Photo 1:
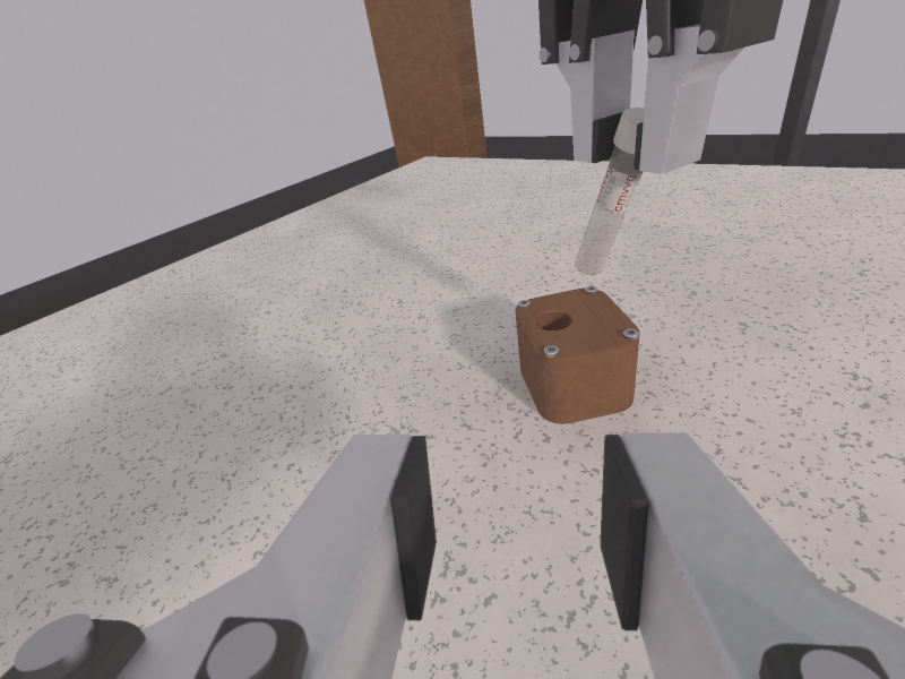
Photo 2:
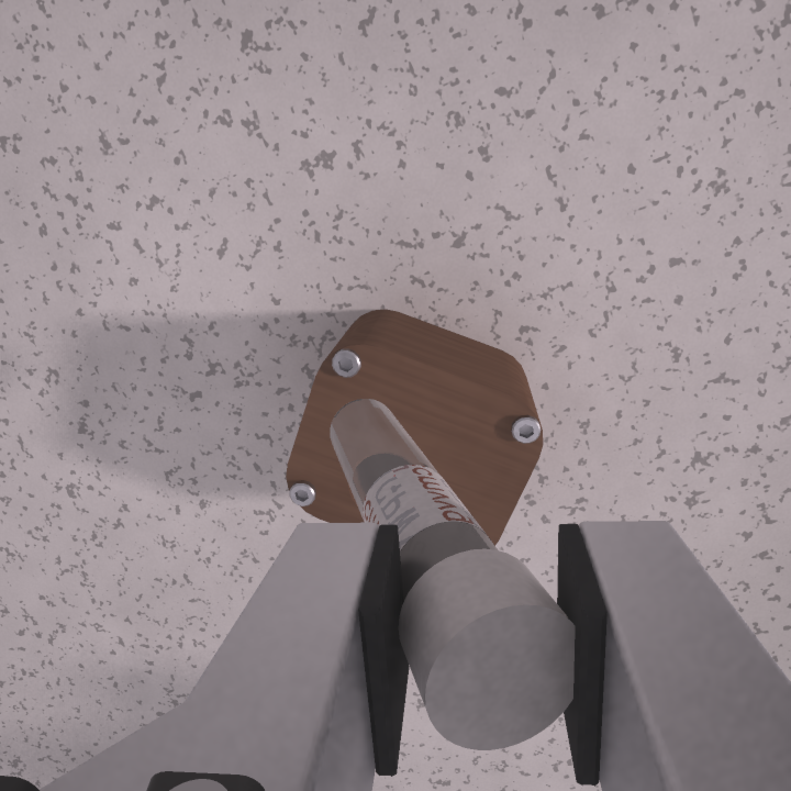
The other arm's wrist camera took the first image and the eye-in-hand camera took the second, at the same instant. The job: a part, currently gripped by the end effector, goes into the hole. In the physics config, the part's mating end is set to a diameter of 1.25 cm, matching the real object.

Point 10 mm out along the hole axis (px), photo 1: (552,300)
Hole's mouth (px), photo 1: (553,320)
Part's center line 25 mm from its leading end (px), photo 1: (606,219)
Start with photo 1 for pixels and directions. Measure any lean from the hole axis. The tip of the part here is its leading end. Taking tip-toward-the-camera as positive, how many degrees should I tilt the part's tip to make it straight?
14.1 degrees
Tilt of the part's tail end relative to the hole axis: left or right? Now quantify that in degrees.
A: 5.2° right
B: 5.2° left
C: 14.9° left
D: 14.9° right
D
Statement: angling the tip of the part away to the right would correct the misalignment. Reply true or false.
true
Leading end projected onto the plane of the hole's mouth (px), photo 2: (375,396)
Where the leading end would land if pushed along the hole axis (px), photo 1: (587,301)
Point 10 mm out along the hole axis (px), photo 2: (379,508)
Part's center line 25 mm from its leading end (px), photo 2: (394,485)
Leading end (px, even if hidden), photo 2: (362,429)
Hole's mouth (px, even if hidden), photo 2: (385,486)
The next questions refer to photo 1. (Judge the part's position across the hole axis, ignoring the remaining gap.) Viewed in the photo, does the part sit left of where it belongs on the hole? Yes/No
No
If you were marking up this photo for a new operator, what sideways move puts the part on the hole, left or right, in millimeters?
Left, 15 mm
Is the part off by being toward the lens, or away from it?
Away from the lens, 15 mm.
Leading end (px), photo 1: (588,266)
